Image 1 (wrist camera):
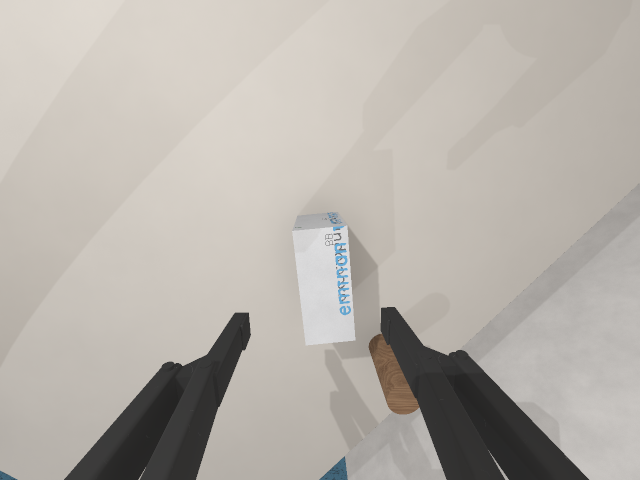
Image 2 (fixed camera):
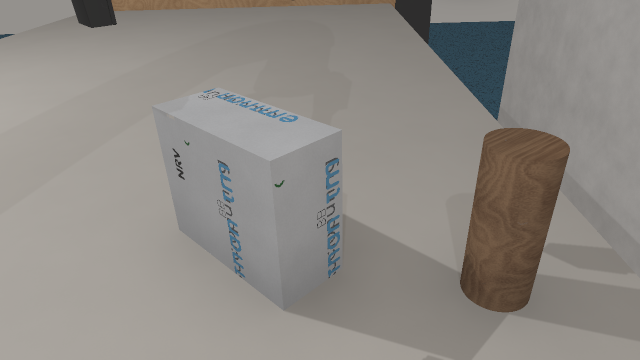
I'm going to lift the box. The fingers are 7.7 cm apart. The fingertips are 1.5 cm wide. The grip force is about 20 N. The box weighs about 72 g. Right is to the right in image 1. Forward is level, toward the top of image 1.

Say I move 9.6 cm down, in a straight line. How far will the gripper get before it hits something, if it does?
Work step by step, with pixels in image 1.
Path of the gripper's tip: (315, 321) to (314, 267)
Height above the table: 12.5 cm to 2.9 cm
Nothing is in the way.
Answer: All the way

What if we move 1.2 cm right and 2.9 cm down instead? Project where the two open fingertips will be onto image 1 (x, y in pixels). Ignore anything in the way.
(276, 301) and (387, 297)

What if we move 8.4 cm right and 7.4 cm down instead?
(367, 276) and (456, 273)
